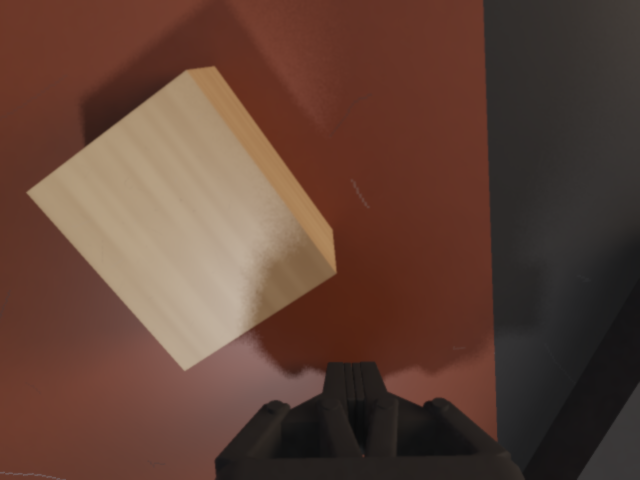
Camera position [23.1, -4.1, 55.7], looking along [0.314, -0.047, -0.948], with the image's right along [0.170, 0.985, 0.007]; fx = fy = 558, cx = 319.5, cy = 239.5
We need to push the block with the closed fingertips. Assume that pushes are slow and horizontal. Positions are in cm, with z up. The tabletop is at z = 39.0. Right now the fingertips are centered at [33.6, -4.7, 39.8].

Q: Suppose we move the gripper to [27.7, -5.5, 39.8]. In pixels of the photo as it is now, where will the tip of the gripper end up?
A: [294, 221]

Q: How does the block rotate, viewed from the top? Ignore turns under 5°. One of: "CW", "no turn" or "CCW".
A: CCW

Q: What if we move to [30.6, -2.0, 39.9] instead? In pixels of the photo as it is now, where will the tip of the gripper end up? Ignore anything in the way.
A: [424, 292]
